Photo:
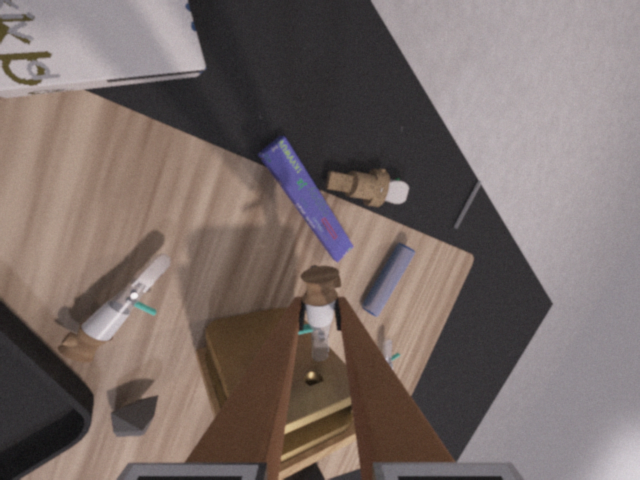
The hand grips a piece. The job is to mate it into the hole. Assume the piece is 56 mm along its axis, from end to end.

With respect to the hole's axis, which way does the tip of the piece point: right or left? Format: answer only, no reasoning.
right
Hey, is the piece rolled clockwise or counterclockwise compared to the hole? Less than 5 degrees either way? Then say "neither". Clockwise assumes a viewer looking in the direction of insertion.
clockwise
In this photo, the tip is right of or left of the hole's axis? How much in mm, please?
right, 1.5 mm
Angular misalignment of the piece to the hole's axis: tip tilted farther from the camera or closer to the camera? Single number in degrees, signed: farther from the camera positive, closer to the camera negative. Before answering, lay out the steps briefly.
If it were straight, the piece would be seen about 52° from end-on
It's seen about 32° from end-on
Its back end leans 52 - 32 = 20° closer to the camera, so its tip points farther from the camera
Answer: 20
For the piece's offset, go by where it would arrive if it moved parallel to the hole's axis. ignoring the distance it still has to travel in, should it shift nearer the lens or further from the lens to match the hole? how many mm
nearer the lens, 12.3 mm
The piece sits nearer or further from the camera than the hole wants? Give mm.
Further, 12.3 mm.
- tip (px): [320, 358]
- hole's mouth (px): [313, 379]
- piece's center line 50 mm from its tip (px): [320, 285]
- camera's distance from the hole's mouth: 14.7 cm
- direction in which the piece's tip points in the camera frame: [0.00, 0.80, 0.60]
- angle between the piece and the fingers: 61 degrees
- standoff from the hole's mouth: 2.1 mm
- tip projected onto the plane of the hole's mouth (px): [319, 361]
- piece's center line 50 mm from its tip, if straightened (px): [334, 263]
